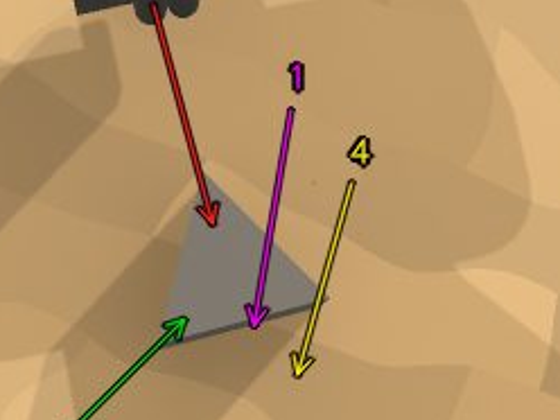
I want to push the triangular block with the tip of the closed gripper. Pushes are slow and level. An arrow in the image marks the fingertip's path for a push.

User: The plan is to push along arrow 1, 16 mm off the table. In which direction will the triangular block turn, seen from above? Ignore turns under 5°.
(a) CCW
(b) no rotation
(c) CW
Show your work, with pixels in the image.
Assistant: The push goes from (291, 109) to (254, 325).
In the image, it goes mostly down.
The center of mass is at (227, 276).
The push's line passes right of the center of mass.
Pushing down, right of the center of mass, turns it clockwise.
Answer: c
